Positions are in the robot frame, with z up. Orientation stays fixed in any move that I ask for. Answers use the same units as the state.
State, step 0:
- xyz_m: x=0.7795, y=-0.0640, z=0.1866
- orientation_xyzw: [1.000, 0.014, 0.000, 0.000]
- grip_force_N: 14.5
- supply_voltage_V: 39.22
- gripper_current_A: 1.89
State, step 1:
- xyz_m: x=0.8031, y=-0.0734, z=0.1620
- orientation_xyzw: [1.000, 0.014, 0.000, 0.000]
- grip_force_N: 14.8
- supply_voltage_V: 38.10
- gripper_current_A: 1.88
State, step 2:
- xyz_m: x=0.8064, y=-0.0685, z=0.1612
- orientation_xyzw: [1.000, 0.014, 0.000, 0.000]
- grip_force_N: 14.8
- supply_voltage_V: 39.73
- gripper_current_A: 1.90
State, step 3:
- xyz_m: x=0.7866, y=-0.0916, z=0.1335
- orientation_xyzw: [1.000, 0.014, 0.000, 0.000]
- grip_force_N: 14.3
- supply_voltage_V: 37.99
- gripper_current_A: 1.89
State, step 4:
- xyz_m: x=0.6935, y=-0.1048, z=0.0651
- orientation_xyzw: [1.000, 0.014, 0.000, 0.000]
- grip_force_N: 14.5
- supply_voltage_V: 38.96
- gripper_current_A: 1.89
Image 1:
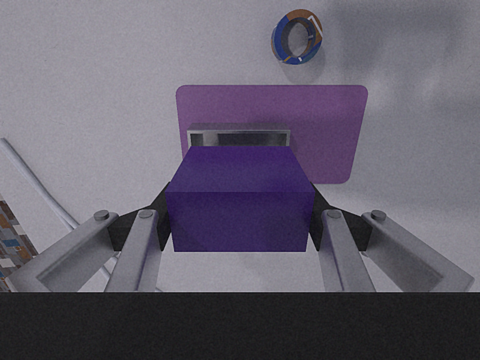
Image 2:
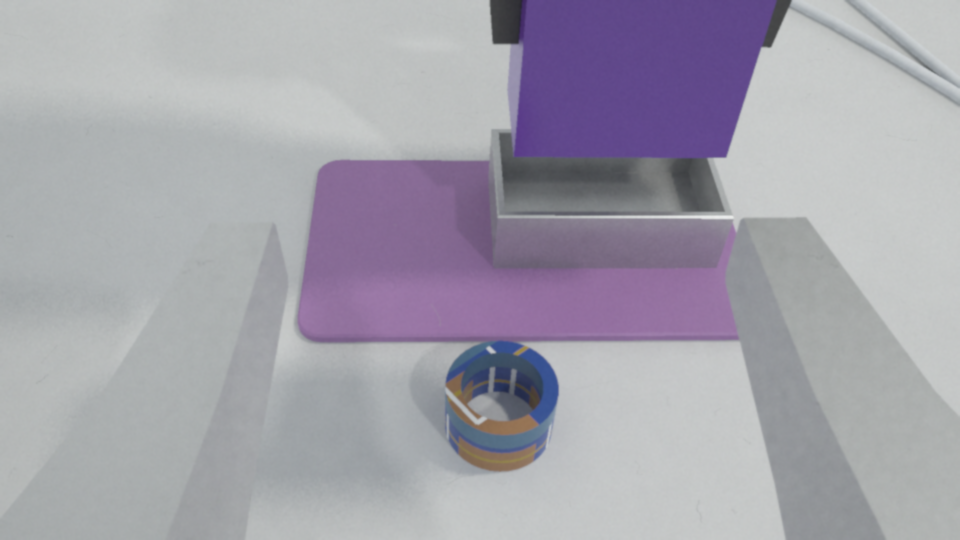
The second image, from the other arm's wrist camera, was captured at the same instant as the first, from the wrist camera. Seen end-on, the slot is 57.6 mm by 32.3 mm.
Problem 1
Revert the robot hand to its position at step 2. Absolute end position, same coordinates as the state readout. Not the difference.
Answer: x=0.8064, y=-0.0685, z=0.1612
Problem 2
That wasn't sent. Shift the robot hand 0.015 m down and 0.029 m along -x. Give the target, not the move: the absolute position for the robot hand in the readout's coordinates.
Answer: x=0.6645, y=-0.1048, z=0.0501
